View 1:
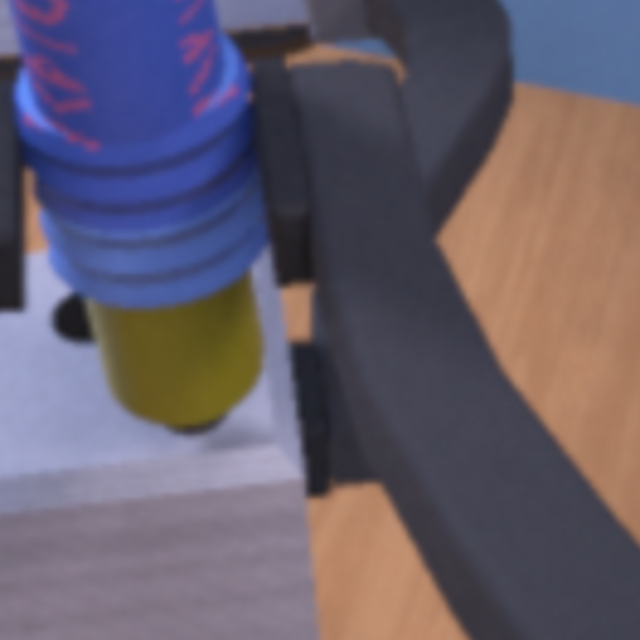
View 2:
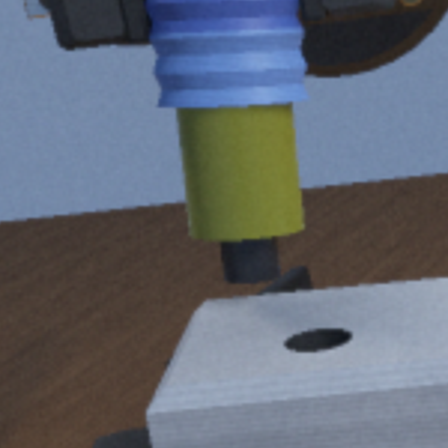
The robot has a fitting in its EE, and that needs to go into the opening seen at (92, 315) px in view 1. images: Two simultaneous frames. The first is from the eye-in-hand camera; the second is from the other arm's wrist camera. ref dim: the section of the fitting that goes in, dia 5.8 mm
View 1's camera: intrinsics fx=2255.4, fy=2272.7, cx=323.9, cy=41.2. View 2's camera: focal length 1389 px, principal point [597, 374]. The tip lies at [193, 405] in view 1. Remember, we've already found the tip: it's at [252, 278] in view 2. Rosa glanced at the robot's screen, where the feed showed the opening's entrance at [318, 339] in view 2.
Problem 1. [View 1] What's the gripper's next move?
Tilt the fitting's back end 3° right and 7° away from the camera, pivoting on its tip. Shift the fitting 6.5 mm left and 14.3 mm away from the camera. Then push it straight in.

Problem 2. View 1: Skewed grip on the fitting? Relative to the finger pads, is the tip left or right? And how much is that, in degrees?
Right, 5°
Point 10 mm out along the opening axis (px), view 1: [76, 215]
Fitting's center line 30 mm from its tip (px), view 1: [134, 108]
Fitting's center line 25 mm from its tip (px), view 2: [226, 32]
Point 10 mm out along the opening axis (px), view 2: [303, 240]
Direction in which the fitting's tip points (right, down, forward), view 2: [0.04, 0.97, 0.25]
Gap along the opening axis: 2.6 mm
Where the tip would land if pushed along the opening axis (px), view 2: [256, 302]
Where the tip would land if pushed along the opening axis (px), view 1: [197, 430]

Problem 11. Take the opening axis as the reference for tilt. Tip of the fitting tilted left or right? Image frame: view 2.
Left

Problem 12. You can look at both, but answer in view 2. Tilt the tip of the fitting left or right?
Right

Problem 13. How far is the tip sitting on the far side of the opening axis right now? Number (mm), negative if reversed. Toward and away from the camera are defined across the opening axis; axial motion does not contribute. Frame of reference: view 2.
14.7

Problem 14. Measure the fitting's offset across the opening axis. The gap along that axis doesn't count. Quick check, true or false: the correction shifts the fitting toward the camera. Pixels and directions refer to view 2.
True
